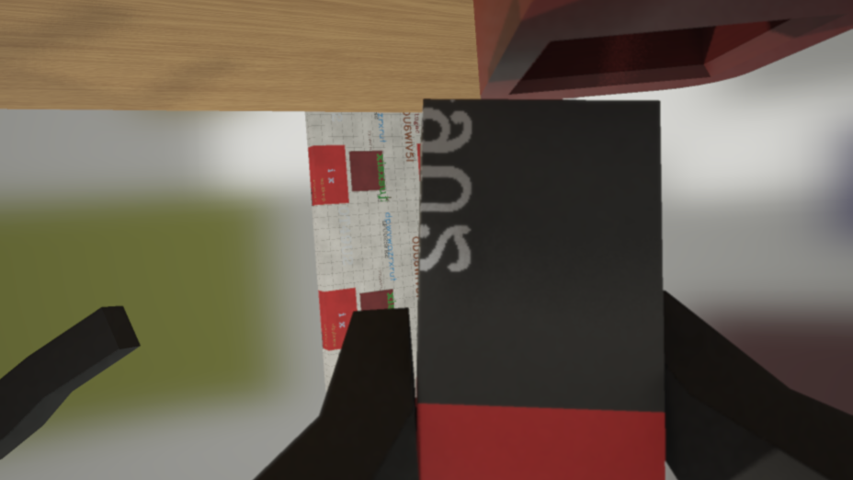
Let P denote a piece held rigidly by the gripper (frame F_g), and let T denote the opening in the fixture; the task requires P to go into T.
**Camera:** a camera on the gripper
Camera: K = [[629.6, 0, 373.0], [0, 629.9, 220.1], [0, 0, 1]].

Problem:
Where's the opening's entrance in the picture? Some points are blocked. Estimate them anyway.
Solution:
(644, 62)
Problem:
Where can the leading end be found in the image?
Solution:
(520, 125)
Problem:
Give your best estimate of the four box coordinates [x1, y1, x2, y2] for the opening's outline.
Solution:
[520, 19, 821, 91]
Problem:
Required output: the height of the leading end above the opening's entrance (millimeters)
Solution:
8 mm
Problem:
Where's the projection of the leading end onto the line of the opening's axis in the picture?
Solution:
(648, 115)
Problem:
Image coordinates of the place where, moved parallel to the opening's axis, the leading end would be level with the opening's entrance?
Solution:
(516, 72)
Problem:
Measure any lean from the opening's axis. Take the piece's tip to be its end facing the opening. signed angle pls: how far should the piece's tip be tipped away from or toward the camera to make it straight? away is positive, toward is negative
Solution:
-6°
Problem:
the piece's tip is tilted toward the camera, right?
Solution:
no
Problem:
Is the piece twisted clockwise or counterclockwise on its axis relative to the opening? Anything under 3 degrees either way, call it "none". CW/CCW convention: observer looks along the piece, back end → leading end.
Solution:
none
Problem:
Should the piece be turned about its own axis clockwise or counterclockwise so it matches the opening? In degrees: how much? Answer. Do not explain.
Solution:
0 degrees
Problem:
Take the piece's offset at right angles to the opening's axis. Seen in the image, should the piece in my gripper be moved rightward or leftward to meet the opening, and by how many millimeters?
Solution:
Rightward, 19 mm
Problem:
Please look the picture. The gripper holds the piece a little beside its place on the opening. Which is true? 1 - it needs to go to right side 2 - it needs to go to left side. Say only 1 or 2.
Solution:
1
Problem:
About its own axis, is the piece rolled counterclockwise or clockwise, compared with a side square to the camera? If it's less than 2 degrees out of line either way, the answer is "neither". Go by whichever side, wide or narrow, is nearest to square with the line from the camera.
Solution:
clockwise
